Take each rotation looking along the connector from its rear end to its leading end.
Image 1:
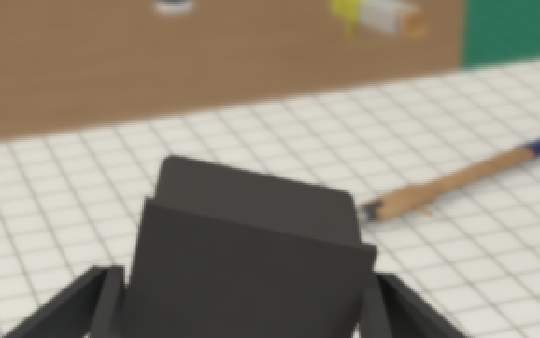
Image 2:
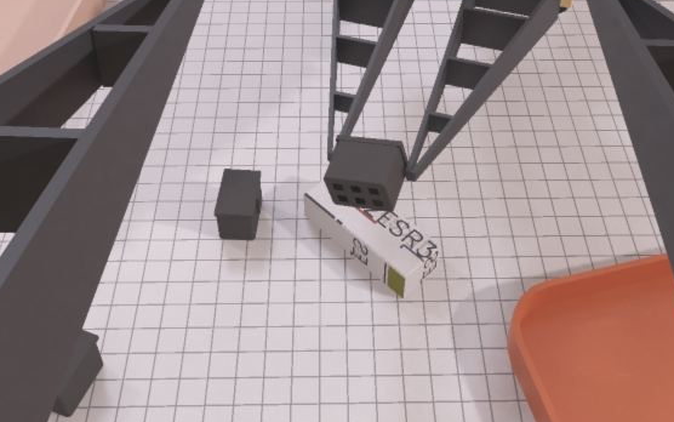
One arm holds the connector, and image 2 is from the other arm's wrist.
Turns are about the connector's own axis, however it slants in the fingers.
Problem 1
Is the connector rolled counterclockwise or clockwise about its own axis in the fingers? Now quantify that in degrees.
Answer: clockwise, 11 deg
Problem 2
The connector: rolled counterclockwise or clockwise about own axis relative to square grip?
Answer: clockwise
